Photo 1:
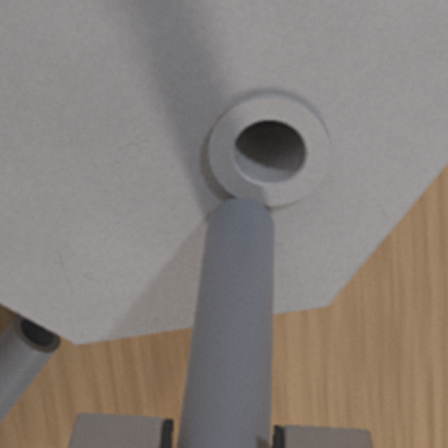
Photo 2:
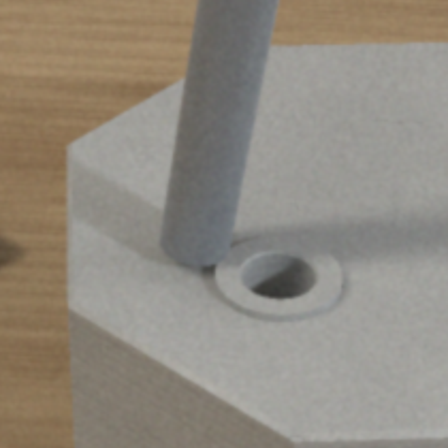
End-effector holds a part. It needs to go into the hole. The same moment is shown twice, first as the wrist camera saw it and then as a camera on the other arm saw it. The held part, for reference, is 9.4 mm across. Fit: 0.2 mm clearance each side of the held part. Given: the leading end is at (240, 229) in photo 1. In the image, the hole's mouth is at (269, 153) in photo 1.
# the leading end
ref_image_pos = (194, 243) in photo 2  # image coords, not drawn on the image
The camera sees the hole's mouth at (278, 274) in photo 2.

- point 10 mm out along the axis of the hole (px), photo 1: (269, 191)
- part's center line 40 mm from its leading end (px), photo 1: (228, 387)
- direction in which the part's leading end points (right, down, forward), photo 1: [0.04, -0.29, 0.96]
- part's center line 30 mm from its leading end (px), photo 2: (230, 42)
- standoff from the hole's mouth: 1 mm
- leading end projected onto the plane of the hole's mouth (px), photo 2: (194, 248)
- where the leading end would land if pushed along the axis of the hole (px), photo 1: (240, 226)
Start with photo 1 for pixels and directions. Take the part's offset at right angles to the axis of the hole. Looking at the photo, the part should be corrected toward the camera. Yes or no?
Yes
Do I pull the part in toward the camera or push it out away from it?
Pull it in toward the camera, 12 mm.
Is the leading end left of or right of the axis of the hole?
left
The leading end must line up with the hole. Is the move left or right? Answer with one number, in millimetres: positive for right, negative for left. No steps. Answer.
4
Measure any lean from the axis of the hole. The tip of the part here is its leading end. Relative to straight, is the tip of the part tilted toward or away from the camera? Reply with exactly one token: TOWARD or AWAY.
AWAY
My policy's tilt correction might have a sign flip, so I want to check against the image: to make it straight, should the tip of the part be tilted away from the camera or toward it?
The tip should be tilted toward the camera.
